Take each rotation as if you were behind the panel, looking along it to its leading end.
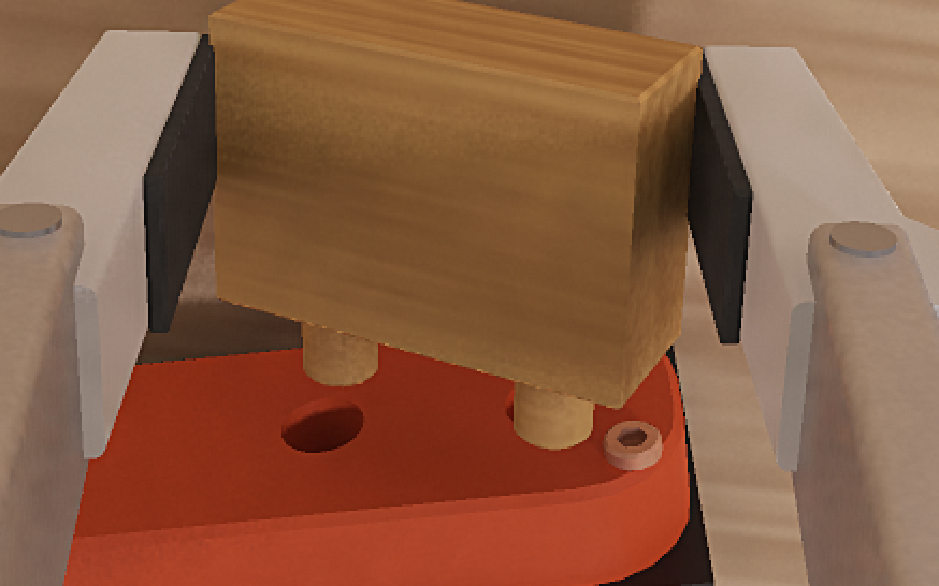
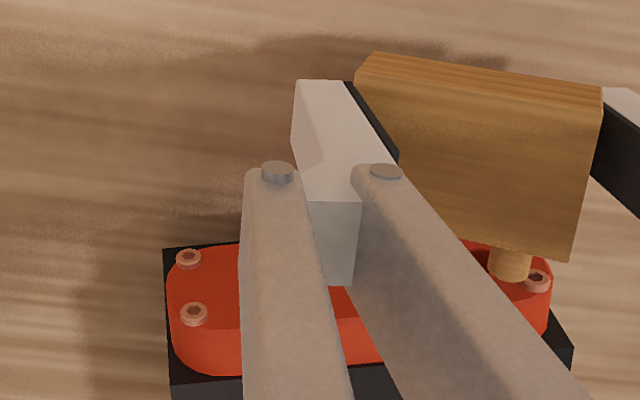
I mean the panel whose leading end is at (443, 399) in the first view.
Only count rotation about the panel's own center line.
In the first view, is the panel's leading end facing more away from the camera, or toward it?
Away

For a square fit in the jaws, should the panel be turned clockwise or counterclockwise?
Counterclockwise

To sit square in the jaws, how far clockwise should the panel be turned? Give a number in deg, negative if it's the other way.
-27
